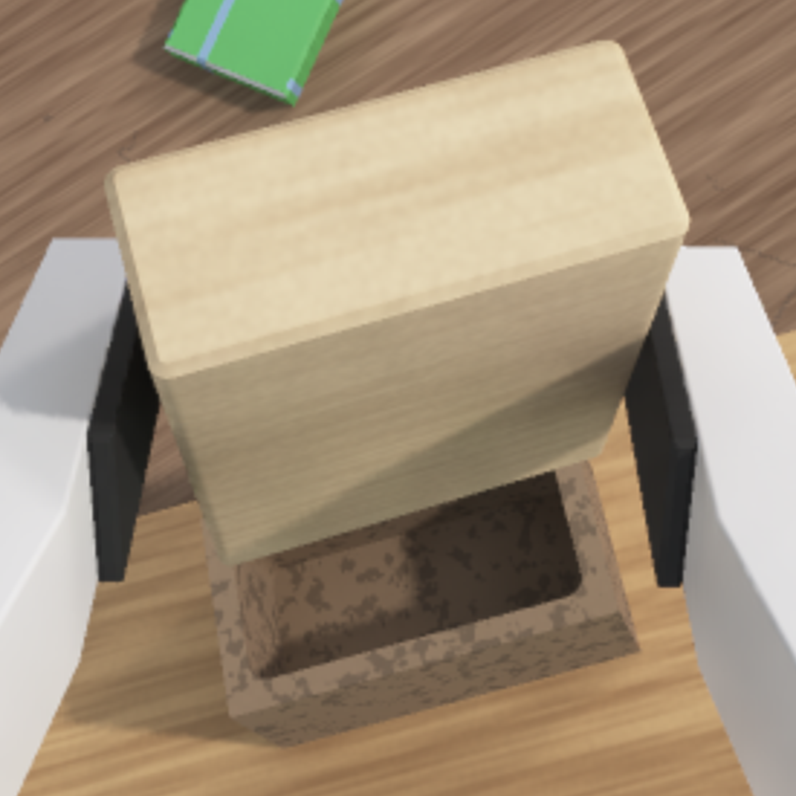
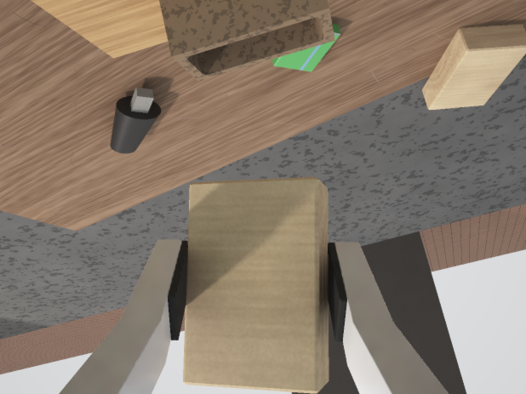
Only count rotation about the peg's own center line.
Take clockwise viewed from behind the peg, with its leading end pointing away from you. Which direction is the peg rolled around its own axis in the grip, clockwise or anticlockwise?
anticlockwise
